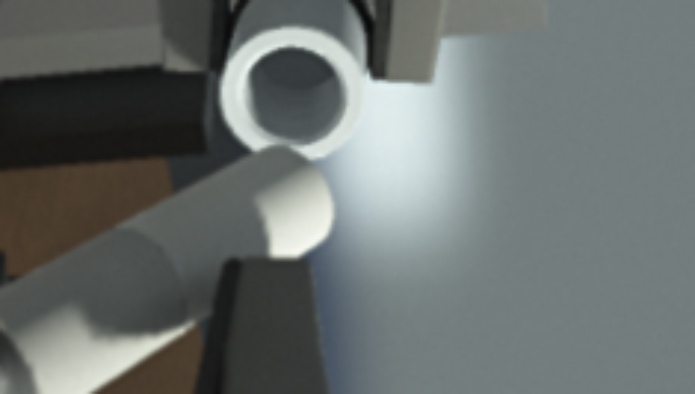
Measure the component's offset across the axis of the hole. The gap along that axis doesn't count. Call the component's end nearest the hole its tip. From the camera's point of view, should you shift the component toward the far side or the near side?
The near side

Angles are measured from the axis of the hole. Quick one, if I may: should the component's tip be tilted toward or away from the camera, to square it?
Away

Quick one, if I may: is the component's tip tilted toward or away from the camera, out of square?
Toward

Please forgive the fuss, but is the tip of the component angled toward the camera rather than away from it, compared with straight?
Yes

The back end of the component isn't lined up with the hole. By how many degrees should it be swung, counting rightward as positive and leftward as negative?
+34°

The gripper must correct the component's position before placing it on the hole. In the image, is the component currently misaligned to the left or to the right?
To the right

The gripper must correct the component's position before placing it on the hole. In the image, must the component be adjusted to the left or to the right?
To the left

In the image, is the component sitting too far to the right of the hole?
Yes
